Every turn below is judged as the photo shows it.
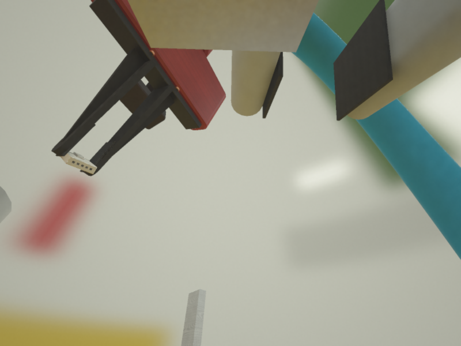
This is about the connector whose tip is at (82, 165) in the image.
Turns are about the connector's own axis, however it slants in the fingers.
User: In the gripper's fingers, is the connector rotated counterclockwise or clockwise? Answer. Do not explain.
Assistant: Counterclockwise
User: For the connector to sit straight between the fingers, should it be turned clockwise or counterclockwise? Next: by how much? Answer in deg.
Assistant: Clockwise, 13 degrees
